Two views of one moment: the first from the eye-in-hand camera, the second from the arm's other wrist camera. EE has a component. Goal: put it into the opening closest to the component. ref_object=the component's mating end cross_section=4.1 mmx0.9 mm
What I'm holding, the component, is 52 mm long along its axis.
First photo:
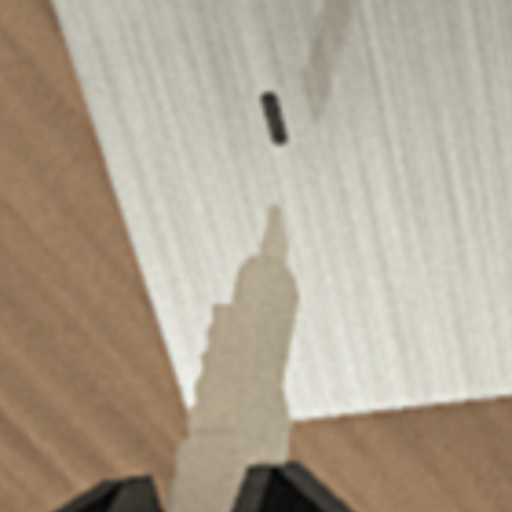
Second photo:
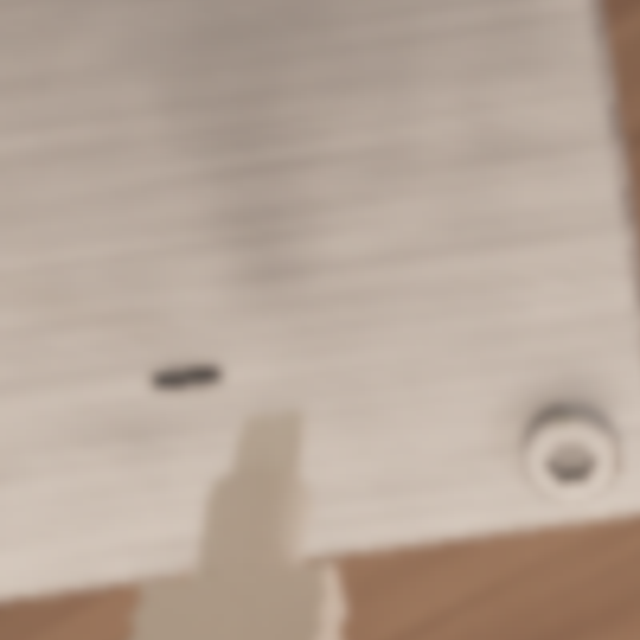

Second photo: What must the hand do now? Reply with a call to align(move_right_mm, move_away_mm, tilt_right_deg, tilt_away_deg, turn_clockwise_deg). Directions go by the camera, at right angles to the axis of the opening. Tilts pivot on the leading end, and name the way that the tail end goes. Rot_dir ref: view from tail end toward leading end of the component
align(-5.7, 2.1, 0, 0, -1)
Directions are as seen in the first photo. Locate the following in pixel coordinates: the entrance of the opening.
(274,118)
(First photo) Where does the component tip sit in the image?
(279,226)
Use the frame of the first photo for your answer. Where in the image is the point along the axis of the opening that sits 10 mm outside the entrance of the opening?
(261,182)
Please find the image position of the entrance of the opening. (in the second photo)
(186,377)
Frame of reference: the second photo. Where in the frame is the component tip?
(275,418)
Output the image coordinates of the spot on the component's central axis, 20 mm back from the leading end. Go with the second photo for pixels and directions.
(241,608)
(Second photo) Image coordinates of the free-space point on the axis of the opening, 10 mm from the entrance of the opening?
(165,462)
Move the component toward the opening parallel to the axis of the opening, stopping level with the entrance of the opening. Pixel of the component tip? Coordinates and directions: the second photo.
(283,371)
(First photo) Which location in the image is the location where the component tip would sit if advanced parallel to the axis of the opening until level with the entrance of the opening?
(286,189)
